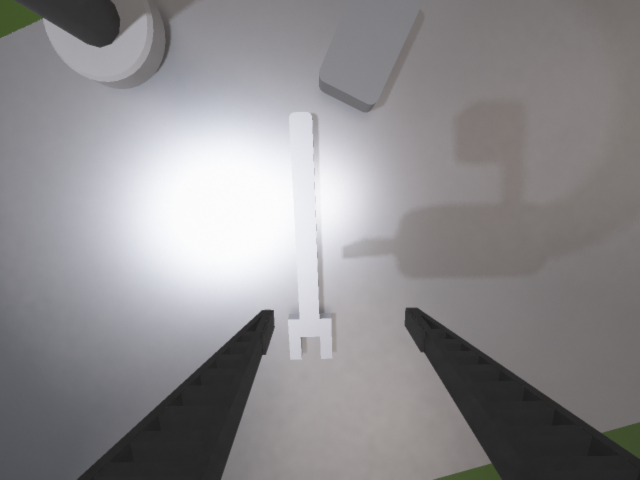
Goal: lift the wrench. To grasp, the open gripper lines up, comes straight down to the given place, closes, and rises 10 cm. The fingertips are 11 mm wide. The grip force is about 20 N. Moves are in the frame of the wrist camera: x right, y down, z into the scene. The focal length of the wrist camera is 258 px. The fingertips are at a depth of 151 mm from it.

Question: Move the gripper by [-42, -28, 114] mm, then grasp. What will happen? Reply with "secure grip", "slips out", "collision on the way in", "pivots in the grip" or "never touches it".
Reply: secure grip

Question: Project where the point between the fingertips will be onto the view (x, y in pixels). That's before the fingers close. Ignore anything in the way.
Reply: [289, 256]

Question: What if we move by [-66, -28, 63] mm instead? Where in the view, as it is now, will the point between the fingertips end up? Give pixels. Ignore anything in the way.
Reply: [253, 260]

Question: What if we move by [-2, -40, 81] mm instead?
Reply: [330, 245]
